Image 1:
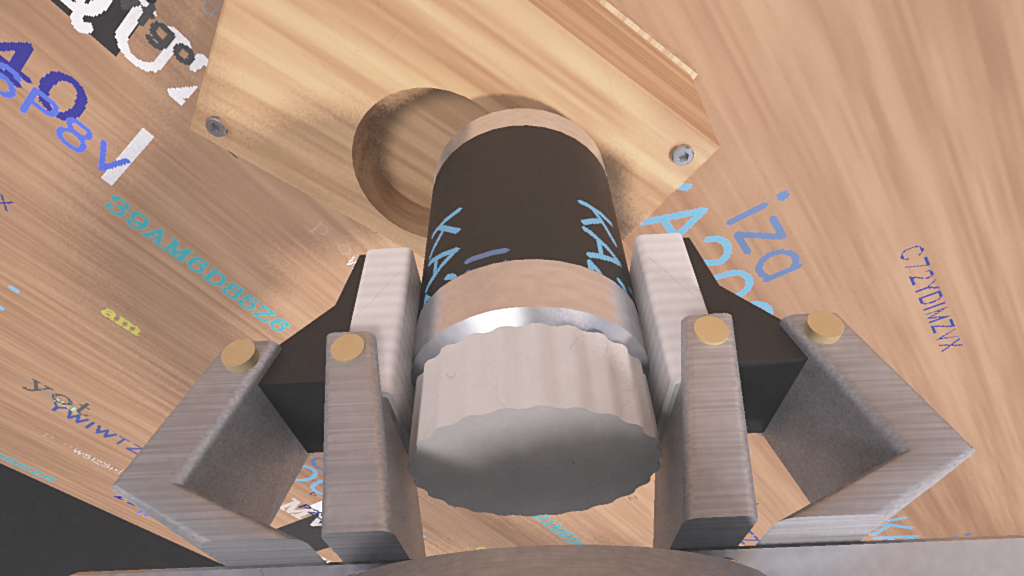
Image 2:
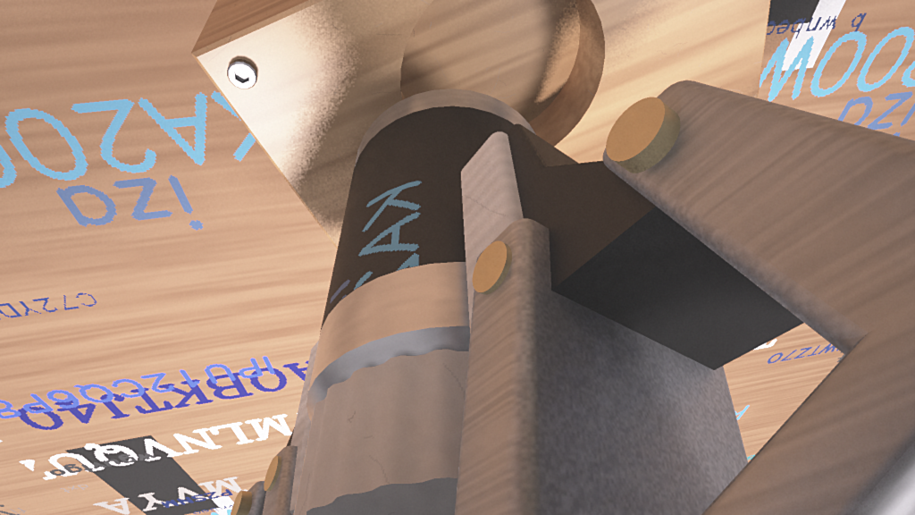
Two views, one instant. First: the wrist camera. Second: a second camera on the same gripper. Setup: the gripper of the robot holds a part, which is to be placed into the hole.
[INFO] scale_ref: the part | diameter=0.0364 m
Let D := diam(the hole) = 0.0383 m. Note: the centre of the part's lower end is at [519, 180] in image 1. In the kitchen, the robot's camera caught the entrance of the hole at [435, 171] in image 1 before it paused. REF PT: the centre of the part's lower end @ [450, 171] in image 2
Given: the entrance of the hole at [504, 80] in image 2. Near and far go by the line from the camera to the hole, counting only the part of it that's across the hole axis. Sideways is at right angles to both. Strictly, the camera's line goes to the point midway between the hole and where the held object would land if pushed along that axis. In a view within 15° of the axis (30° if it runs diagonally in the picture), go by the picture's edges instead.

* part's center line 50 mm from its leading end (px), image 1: [529, 374]
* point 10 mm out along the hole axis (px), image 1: [426, 194]
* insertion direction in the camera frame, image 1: [0.10, -0.65, 0.75]
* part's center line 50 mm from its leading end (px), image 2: [457, 404]
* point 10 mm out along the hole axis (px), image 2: [520, 105]
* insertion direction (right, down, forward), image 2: [-0.19, -0.68, 0.71]
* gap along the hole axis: 4 mm
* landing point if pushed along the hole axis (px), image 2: [446, 161]
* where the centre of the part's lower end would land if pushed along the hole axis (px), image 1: [521, 171]
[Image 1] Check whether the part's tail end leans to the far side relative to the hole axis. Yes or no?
yes
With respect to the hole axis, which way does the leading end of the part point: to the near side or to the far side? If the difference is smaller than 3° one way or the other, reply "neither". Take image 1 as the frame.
near side
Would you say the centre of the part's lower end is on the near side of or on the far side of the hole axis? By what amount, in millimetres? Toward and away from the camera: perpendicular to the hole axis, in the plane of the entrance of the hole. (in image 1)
near side, 6 mm
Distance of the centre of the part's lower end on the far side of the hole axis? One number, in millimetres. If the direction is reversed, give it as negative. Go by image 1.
-6
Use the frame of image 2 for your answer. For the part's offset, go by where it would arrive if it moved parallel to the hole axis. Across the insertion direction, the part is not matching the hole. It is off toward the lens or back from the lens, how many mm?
Back from the lens, 10 mm.
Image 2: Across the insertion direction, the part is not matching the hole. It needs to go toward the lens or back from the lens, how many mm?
Toward the lens, 10 mm.
